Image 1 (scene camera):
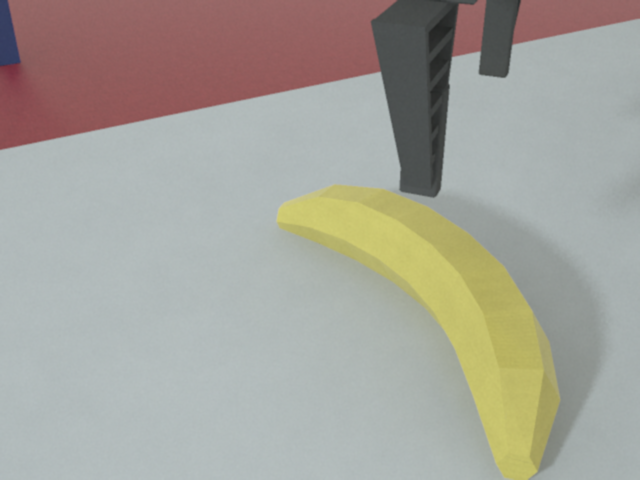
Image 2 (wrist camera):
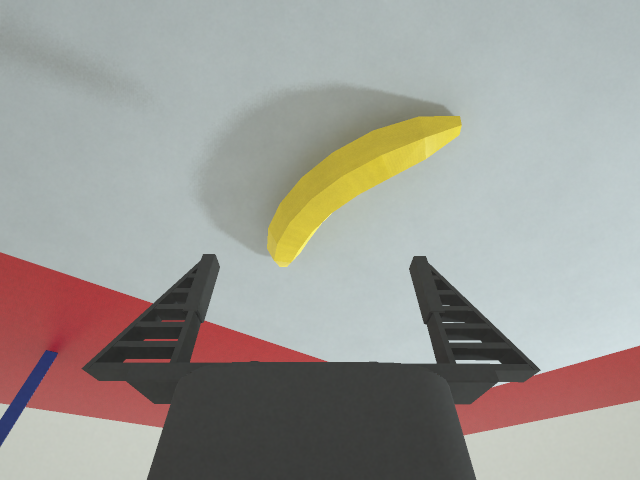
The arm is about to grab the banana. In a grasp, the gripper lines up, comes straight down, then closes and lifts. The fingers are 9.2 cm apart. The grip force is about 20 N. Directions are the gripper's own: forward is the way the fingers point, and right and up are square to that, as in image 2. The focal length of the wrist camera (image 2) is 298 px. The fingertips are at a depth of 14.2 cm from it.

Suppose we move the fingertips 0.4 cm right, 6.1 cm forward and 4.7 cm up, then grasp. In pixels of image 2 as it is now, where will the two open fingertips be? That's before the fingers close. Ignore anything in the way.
[233, 109] and [413, 112]

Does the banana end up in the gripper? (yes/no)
no

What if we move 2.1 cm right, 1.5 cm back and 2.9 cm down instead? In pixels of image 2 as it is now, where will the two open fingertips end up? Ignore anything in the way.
[265, 318] and [444, 320]

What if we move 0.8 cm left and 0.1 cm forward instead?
[202, 259] and [394, 260]

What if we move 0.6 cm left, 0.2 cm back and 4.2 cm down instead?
[224, 311] and [384, 312]

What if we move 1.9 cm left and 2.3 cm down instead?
[191, 288] and [364, 290]
